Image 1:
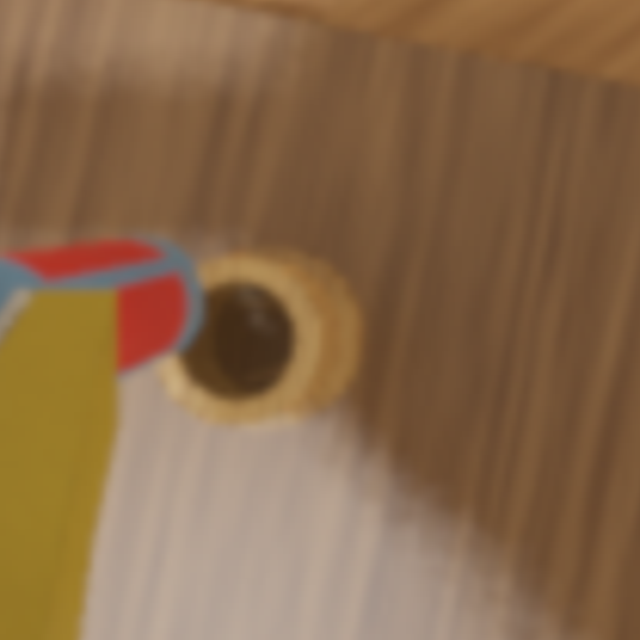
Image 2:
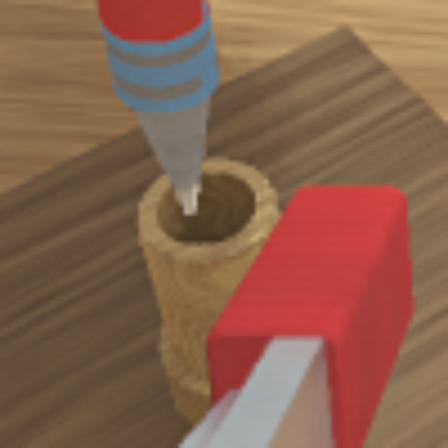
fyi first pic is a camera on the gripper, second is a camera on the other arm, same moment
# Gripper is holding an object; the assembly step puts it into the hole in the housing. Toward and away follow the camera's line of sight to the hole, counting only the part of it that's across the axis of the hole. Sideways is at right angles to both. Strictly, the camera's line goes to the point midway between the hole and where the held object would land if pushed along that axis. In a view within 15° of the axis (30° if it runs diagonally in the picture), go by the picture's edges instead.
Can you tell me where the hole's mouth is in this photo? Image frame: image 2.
(206, 207)
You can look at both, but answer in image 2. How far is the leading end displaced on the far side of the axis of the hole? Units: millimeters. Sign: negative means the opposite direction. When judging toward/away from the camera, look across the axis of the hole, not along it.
-9
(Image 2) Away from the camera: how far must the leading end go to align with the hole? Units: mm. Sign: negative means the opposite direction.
9
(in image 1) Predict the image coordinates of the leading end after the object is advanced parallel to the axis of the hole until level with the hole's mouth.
(189, 289)
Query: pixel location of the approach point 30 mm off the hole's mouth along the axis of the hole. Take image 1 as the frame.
(203, 344)
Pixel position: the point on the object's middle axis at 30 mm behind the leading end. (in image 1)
(136, 301)
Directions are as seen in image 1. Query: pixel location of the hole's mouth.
(236, 340)
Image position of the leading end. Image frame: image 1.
(178, 288)
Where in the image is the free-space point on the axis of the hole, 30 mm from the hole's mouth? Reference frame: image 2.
(174, 73)
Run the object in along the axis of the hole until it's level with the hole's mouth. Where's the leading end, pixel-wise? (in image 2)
(200, 251)
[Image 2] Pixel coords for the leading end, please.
(190, 211)
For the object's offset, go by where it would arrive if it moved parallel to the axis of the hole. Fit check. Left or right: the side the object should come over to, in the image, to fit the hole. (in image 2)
Right
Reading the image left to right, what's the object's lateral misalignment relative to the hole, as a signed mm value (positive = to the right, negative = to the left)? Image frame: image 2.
-2 mm
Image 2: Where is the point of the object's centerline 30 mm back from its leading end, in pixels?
(164, 65)
